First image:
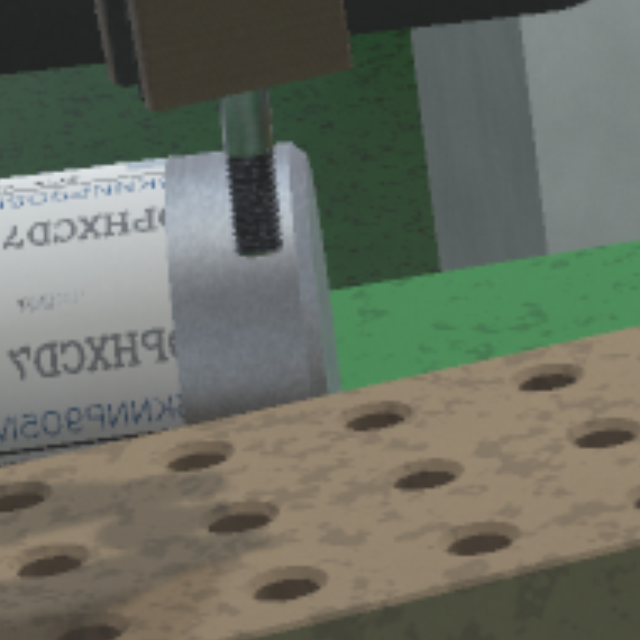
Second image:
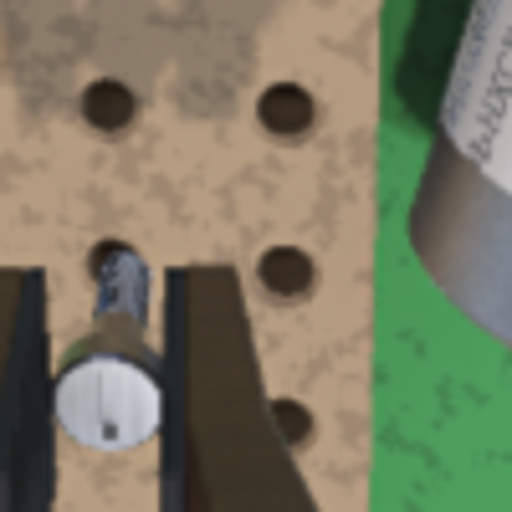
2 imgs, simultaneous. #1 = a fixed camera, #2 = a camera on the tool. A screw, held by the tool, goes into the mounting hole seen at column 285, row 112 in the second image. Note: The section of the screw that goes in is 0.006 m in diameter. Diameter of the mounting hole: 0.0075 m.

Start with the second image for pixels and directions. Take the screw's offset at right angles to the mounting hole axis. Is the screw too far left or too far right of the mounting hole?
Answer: left
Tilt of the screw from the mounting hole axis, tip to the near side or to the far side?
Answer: near side
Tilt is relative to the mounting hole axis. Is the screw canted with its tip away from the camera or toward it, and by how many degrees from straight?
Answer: Tip toward the camera, 2°
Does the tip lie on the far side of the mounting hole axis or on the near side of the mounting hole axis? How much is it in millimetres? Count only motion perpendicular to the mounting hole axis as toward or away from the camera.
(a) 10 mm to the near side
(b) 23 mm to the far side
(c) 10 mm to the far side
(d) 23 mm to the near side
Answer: c
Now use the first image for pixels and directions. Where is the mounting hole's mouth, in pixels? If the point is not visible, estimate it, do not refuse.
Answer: [195, 455]
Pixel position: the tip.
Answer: [259, 250]
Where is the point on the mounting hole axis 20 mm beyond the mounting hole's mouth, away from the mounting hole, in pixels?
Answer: [173, 300]
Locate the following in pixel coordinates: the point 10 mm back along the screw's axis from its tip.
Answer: [250, 167]
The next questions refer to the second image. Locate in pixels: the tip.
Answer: [126, 274]
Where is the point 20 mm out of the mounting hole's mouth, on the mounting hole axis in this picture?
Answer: [280, 179]
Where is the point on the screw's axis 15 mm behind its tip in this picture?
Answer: [115, 349]
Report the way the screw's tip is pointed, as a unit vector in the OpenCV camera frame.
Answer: [0.12, -0.35, 0.93]
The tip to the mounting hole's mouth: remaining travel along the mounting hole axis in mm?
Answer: 29 mm
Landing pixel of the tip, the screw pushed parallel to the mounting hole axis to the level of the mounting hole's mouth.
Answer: [153, 166]
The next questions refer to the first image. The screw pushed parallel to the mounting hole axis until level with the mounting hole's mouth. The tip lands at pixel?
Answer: [291, 485]
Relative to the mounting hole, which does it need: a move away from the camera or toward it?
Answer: away
